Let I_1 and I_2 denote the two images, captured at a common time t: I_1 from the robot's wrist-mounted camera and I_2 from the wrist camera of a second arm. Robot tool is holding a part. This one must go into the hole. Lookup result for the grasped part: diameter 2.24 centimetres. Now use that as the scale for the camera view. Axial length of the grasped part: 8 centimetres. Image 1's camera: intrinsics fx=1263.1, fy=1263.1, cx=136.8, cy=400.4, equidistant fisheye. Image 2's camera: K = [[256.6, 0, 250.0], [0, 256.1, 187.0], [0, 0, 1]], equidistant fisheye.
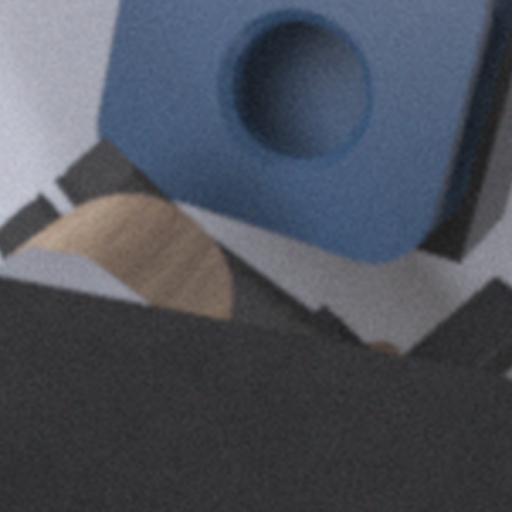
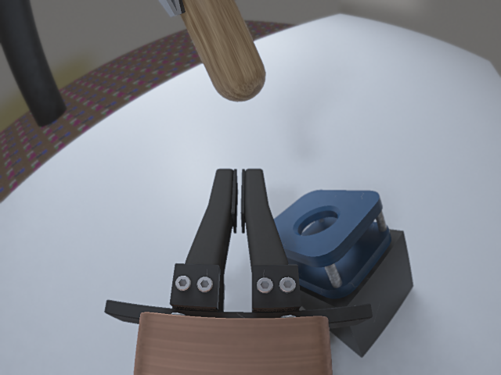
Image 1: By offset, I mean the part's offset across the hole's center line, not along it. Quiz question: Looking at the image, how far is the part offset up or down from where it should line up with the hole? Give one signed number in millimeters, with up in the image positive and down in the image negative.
-15.2 mm

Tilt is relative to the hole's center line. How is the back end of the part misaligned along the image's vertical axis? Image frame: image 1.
Tilted down

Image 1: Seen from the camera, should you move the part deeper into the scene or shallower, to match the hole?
Deeper

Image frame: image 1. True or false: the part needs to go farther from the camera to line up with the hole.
True

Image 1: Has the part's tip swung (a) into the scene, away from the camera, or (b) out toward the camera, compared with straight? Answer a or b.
a
